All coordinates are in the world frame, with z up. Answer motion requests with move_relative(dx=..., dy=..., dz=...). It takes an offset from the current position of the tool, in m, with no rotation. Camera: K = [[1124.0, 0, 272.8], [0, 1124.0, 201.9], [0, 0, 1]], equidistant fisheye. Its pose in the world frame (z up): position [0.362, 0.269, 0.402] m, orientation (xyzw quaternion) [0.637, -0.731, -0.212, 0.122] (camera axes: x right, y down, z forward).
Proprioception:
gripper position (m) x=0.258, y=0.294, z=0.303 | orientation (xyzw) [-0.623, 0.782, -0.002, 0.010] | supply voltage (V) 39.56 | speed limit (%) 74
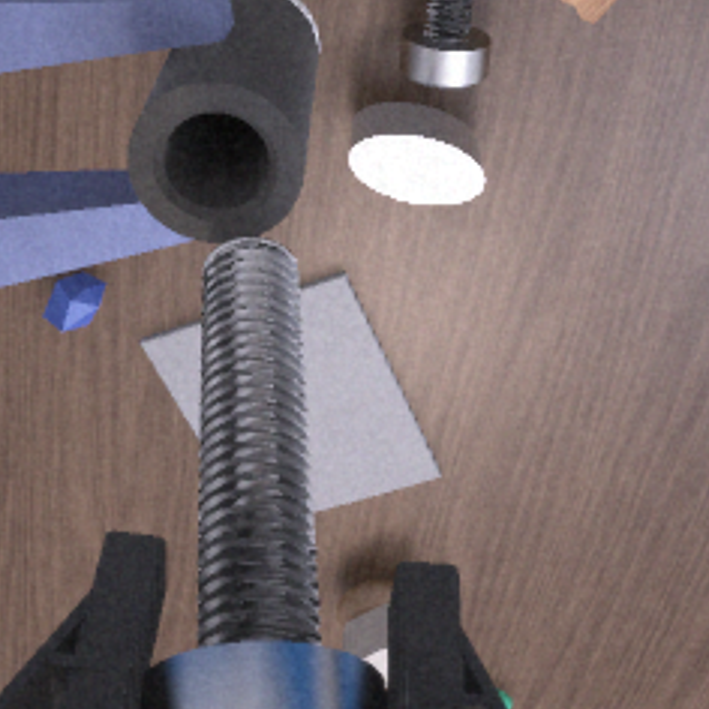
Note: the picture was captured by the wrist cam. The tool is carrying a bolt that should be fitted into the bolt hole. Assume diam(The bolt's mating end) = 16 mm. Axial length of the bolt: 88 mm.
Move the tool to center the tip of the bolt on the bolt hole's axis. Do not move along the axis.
move_relative(dx=0.016, dy=0.004, dz=0.000)
